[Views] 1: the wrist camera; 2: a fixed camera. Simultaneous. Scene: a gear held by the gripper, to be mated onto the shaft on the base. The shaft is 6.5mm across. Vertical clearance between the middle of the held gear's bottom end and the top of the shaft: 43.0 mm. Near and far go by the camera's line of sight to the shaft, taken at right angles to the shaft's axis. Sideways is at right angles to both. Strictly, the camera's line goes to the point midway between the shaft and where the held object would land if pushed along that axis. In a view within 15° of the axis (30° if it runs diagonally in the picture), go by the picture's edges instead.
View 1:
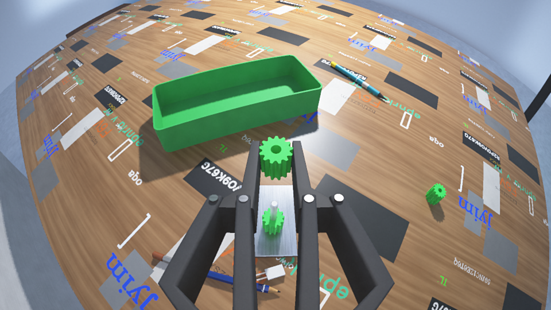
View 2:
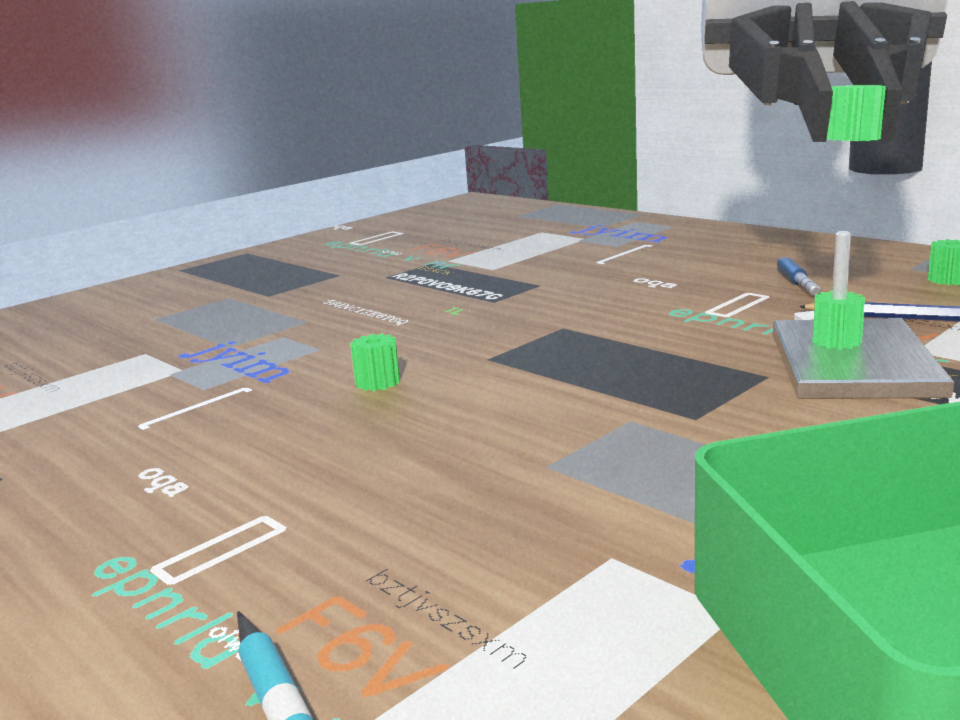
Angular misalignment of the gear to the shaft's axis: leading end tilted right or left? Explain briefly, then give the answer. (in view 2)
Leading end at (852, 138)
20 mm back along its center line: (857, 90)
If it were straight, that would be at (855, 90)
The difference has a component of 1.5 px right
At about 2.53 px/mm, that's 1.5 / 2.53 = 0.6 mm
Its rear end leans asin(0.6 / 20) = 2° that way, so its leading end points left
Final answer: left
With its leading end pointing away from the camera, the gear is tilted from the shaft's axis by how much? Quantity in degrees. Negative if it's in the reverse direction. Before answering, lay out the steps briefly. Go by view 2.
If it were straight, the gear would be seen about 82° from end-on
It's seen about 85° from end-on
Its rear end leans 85 - 82 = 3° away from the camera, so its leading end points toward the camera
Final answer: -3
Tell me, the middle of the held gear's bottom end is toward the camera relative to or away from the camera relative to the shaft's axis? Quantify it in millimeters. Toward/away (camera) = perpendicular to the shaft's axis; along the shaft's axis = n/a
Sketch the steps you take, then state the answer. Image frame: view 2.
View 2: leading end at (852, 138), shaft at (843, 232)
View 1: leading end at (276, 167), shaft at (274, 203)
Let g be the gap along the axis, d the offset away from view 2's camera, and s the offset to the right in view 2
s ≈ 1.6 mm
In view 2 it looks 40.0 mm out along the axis: 0.97 g + 0.23 d = 40.0
In view 1 it looks 26.1 mm out along the axis: 0.43 g - 0.9 d + 0.1 s = 26.1
Solving: g = 43.2 mm, d = -8.2 mm
Final answer: toward, 8.2 mm
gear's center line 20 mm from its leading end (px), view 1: (276, 150)
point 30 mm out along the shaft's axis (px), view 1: (275, 186)
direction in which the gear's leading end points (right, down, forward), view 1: [0.01, 0.56, 0.83]
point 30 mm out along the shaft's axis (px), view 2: (847, 165)
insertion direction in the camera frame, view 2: [0.07, 0.94, 0.34]
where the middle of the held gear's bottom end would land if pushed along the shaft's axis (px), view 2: (846, 236)
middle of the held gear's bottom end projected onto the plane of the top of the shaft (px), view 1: (274, 195)
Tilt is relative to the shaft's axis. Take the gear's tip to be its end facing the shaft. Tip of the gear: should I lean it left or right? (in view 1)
Left.
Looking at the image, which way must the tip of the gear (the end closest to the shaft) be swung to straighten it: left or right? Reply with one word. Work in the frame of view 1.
left
